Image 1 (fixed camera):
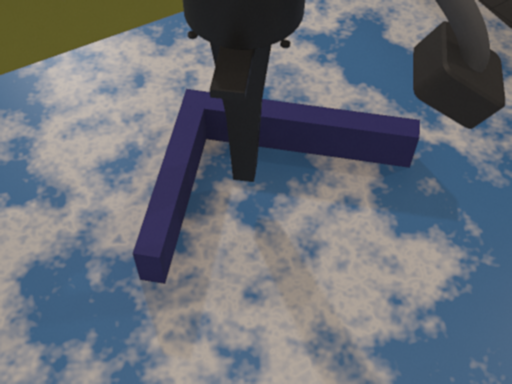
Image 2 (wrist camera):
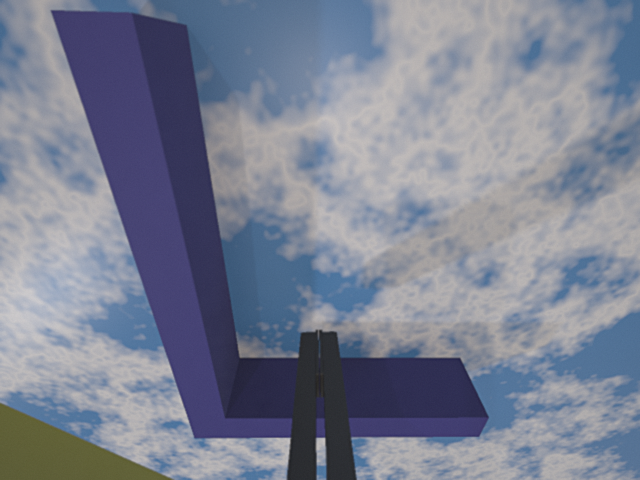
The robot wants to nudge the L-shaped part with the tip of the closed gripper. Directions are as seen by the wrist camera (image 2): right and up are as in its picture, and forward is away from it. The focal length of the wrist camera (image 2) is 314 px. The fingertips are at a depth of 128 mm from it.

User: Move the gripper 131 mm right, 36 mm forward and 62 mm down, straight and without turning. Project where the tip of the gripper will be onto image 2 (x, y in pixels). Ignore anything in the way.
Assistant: (569, 436)

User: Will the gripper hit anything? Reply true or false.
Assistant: true
